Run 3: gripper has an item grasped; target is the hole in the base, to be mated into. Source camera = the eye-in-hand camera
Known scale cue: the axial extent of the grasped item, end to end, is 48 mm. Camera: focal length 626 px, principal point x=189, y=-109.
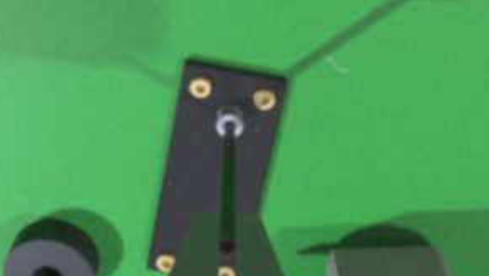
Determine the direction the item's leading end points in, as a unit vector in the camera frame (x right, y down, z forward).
[0.07, -0.06, 1.00]
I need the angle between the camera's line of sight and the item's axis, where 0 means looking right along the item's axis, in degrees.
25°
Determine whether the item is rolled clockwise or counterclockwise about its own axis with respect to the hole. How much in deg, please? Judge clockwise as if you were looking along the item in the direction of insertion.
Hard to tell from this view: probably between 19° clockwise and 17° counterclockwise. I'd look again from closer, or from another side.
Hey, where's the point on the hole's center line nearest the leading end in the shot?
x=229, y=129
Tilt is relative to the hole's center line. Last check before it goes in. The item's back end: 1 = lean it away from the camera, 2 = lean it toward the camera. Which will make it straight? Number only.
1
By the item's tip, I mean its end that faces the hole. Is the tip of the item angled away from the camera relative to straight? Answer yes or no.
yes
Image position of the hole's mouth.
x=229, y=126
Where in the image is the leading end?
x=229, y=129
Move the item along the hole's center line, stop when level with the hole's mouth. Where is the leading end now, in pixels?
x=229, y=126
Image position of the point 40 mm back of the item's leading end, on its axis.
x=227, y=219
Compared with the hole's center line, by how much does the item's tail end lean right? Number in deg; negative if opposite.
0
